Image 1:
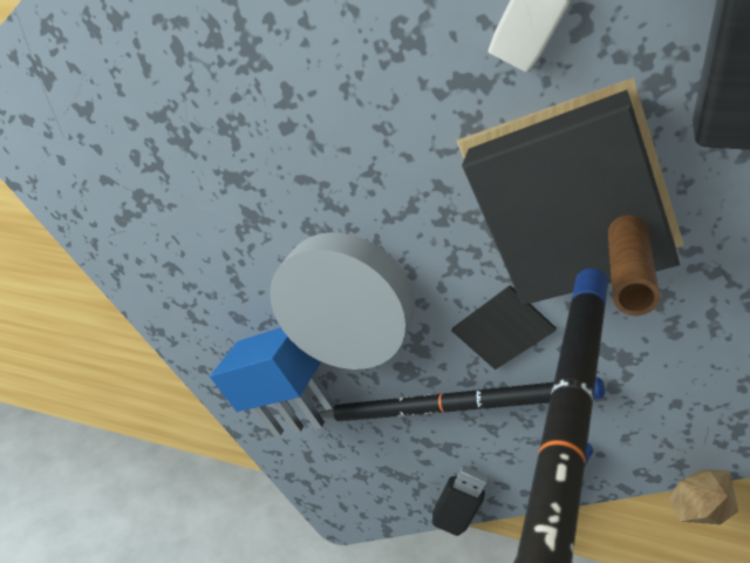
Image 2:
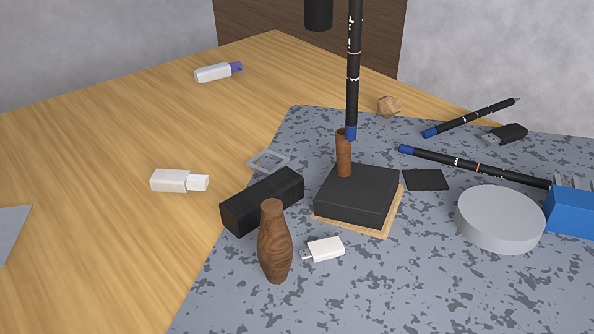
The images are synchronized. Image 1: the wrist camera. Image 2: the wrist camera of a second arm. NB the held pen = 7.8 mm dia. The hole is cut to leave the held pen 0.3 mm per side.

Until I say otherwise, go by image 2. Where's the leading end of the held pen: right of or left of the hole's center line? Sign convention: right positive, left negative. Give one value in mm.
+5.2
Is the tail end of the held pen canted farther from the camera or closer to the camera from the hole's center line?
Closer
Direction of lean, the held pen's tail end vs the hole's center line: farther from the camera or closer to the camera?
Closer
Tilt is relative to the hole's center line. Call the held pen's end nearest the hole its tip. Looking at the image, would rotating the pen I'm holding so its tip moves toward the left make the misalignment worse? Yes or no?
Yes
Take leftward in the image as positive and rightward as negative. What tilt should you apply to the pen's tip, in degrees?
-3°
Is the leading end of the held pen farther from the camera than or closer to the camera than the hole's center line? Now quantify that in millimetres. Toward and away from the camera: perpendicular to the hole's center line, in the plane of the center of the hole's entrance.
10.7 mm closer
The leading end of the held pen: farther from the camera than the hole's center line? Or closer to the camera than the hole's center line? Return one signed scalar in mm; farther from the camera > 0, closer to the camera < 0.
-10.7
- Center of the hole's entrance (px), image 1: (636, 297)
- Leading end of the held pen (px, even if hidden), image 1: (592, 280)
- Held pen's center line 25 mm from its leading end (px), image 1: (582, 334)
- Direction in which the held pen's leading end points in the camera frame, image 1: [0.34, -0.48, 0.81]
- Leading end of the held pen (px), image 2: (350, 139)
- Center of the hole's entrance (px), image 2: (342, 131)
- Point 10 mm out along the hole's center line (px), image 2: (342, 119)
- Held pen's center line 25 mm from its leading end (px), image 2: (351, 108)
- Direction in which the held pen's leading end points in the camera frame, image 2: [0.05, 0.75, 0.66]
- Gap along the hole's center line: 0.5 mm
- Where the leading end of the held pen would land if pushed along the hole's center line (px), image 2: (350, 139)
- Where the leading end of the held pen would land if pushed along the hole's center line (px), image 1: (592, 279)
